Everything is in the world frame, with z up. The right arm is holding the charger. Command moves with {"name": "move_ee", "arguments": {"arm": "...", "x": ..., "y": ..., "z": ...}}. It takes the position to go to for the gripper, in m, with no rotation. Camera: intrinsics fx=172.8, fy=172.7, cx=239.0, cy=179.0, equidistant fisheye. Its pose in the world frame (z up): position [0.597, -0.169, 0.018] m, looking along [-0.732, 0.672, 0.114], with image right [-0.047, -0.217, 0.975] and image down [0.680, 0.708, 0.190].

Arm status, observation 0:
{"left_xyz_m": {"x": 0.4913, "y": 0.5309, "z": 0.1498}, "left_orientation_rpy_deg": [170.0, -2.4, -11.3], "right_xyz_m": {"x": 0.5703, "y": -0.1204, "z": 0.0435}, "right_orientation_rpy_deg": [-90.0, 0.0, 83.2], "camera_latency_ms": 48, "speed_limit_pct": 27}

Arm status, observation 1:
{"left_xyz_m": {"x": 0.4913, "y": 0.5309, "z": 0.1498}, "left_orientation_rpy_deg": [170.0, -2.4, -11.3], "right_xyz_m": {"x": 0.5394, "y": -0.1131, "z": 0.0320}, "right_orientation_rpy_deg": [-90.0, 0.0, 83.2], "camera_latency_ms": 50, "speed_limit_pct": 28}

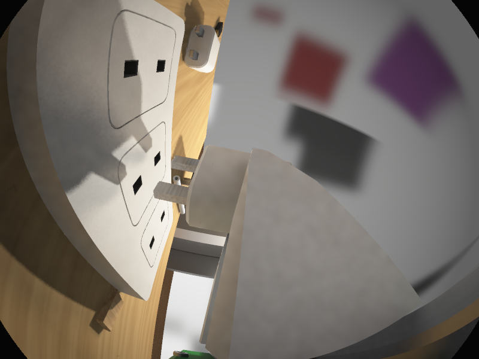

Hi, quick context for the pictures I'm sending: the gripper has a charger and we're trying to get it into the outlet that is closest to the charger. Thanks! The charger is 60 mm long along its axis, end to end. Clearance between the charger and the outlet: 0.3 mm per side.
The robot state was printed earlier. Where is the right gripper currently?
{"x": 0.5394, "y": -0.1131, "z": 0.0320}

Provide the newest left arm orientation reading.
[170.0, -2.4, -11.3]
